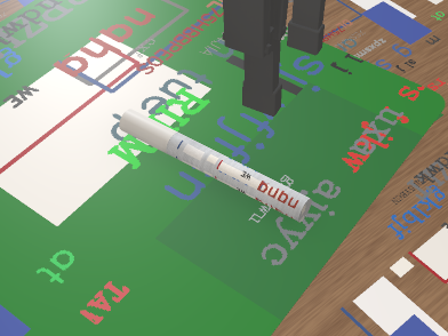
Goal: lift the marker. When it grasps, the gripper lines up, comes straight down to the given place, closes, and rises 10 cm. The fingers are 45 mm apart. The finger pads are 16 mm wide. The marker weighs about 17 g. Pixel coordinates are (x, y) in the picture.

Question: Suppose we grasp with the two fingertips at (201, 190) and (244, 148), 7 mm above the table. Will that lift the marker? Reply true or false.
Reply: true
